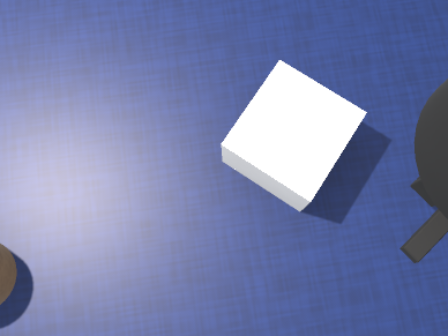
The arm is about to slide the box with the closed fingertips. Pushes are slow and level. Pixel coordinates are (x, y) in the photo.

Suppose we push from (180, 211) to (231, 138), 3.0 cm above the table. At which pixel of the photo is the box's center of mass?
(290, 138)

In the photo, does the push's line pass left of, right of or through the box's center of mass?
Left of it

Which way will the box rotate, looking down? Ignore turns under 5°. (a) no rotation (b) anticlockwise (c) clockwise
c
